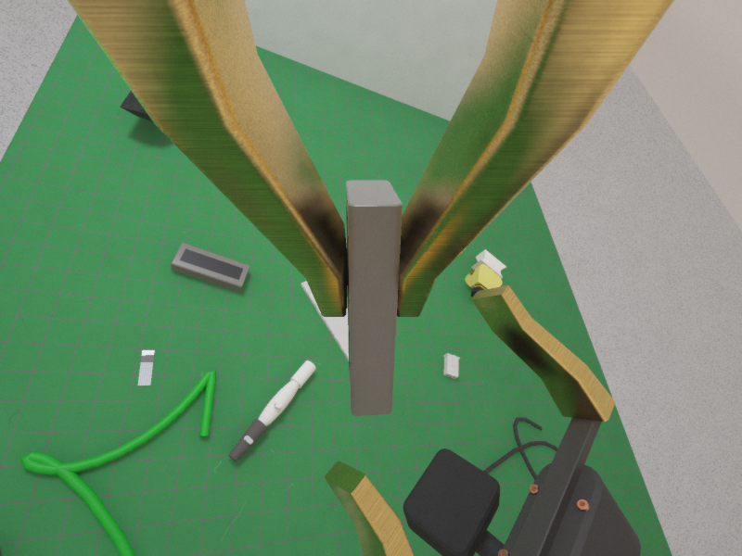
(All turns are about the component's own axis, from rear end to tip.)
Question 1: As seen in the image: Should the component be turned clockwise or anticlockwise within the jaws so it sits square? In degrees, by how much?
Clockwise, 5°
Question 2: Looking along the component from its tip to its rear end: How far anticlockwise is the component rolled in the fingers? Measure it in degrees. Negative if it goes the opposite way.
-5
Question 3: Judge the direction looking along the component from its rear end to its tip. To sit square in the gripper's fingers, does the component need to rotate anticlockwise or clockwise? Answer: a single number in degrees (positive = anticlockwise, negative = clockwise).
-5
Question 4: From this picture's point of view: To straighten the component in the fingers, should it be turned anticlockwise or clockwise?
Clockwise
